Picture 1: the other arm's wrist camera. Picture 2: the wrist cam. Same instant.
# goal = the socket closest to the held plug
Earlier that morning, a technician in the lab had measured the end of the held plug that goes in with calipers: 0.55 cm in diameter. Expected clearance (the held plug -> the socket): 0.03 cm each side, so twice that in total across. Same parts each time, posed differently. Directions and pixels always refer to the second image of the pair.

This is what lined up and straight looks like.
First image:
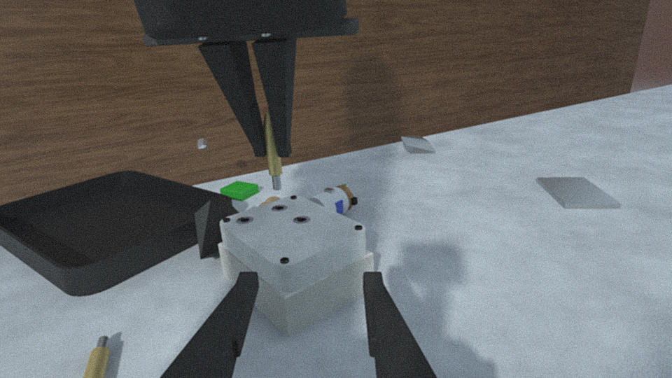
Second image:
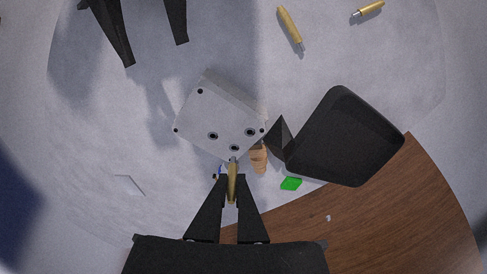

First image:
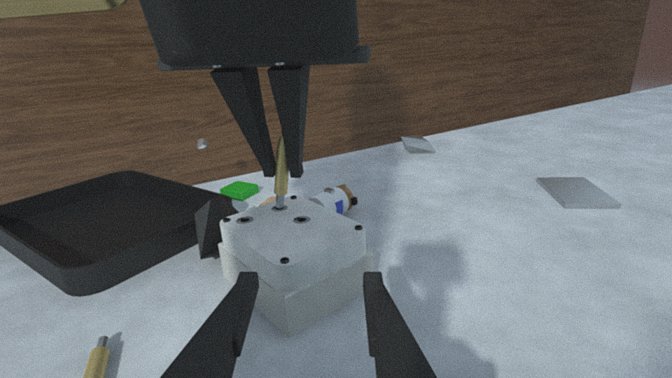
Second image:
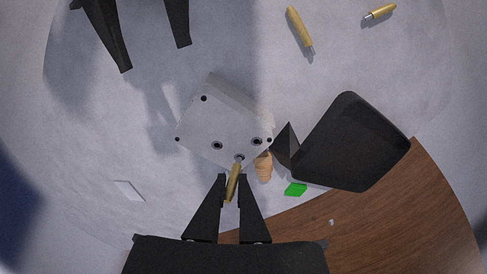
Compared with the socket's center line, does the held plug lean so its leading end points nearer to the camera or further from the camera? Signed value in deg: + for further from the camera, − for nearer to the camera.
1
